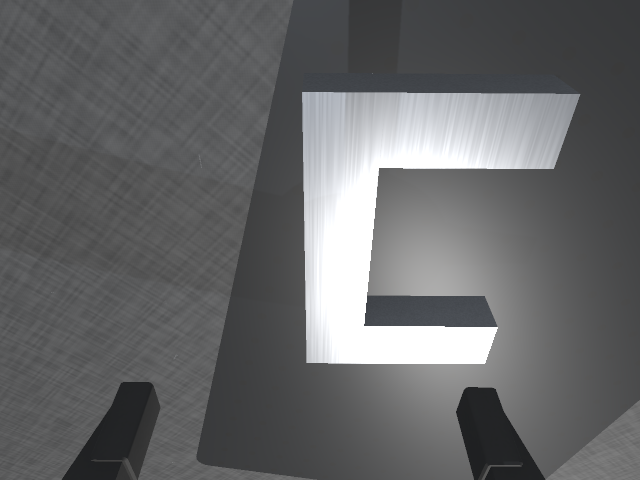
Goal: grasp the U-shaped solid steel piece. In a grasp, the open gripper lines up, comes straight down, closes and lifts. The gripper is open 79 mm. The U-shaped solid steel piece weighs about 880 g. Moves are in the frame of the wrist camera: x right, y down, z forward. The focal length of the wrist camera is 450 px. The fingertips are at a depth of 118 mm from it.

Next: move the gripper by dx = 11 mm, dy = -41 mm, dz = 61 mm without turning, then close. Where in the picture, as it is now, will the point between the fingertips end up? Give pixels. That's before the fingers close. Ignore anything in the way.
[341, 239]

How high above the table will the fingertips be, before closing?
8 mm

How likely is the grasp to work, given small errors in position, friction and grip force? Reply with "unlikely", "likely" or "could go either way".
likely

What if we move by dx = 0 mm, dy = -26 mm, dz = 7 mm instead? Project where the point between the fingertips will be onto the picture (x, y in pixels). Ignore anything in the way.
[309, 294]

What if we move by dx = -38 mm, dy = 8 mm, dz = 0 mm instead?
[163, 428]
